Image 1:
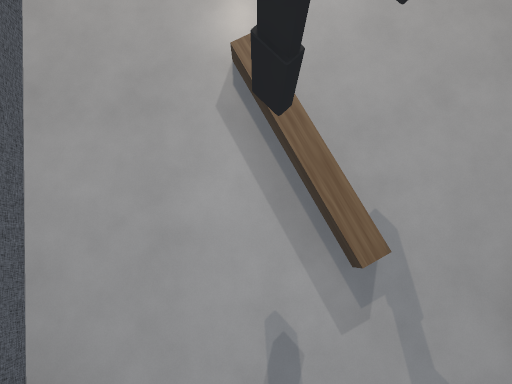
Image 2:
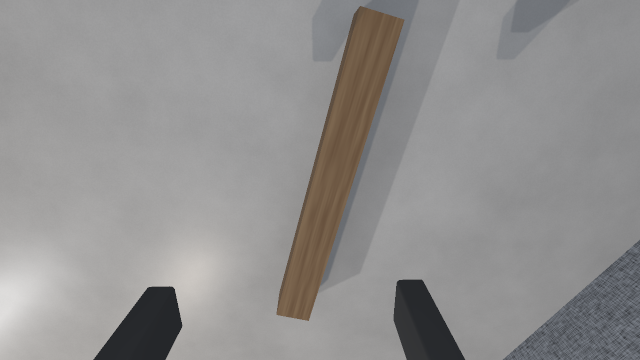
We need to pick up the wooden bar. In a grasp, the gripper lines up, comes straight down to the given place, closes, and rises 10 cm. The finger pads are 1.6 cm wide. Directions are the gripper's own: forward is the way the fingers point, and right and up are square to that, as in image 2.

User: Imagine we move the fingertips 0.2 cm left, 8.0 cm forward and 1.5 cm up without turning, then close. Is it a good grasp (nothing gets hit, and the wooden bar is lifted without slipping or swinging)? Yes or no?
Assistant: Yes

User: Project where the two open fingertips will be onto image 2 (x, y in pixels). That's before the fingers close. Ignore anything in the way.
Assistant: (226, 187) and (357, 184)

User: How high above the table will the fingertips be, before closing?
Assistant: 1.4 cm
